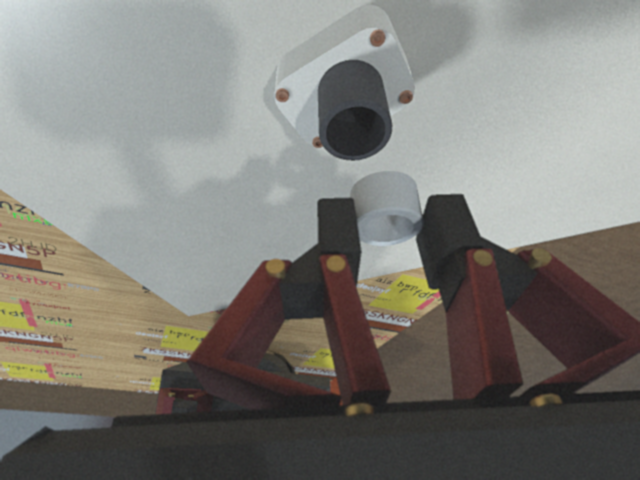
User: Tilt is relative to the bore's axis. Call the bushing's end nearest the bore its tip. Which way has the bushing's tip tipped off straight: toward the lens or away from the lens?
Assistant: Toward the lens, by 6°.

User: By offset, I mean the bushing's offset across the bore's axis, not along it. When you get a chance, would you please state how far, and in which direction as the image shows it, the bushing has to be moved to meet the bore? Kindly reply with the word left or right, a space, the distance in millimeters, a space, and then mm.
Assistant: left 6.5 mm

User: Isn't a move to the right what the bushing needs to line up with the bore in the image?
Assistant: No

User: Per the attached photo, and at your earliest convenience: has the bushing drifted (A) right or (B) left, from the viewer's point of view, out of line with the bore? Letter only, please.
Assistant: A
